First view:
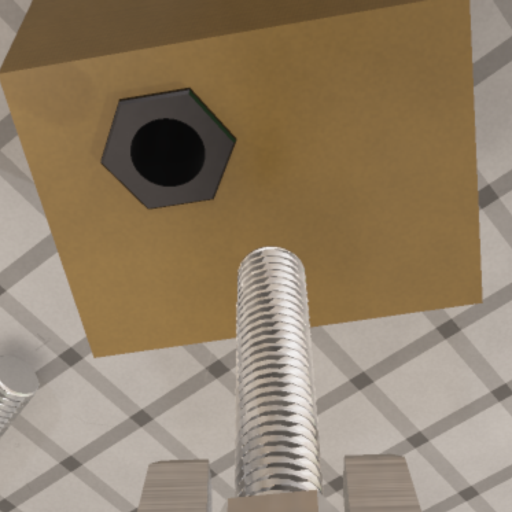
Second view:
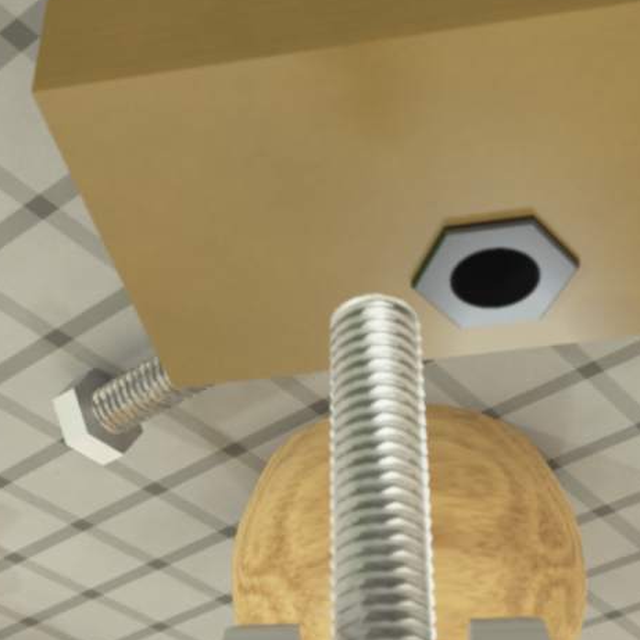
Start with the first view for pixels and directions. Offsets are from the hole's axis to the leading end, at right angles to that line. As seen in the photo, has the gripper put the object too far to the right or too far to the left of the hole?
It has put it too far to the right.
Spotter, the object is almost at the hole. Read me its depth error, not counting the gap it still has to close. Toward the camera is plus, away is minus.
-10 mm
